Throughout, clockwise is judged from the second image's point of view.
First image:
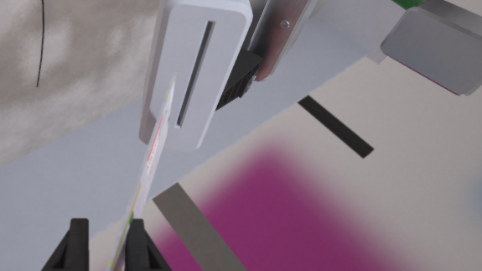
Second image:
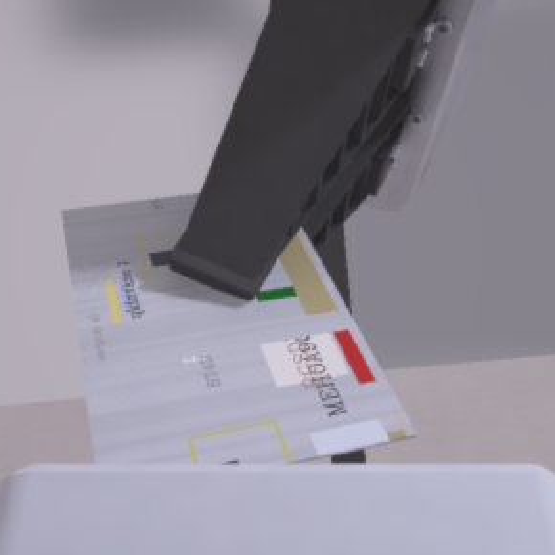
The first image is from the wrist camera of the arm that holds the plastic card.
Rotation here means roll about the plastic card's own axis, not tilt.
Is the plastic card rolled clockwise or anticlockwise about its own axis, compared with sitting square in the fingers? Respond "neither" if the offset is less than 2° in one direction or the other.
Clockwise
